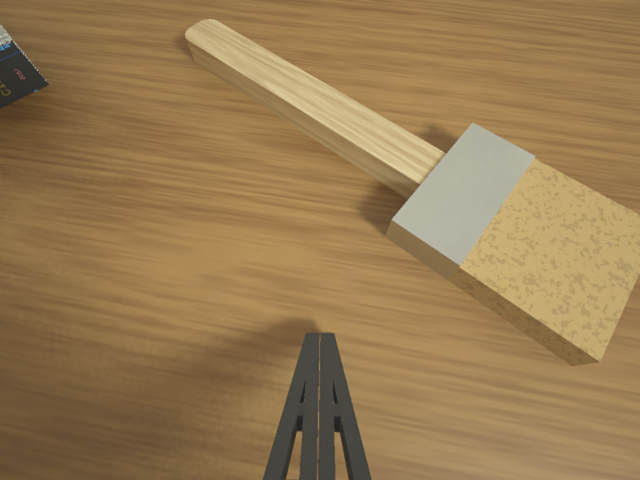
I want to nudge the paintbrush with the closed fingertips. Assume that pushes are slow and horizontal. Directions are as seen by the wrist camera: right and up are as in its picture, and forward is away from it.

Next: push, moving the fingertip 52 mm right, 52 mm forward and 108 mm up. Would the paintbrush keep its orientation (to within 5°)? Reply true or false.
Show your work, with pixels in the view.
The push goes from (319, 338) to (434, 70).
In the view, it goes mostly up.
The center of mass is at (421, 173).
The push's line passes left of the center of mass.
Pushing up, left of the center of mass, turns it clockwise.
Answer: false

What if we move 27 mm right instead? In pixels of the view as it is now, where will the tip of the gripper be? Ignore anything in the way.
(408, 338)

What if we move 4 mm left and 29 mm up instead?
(307, 245)
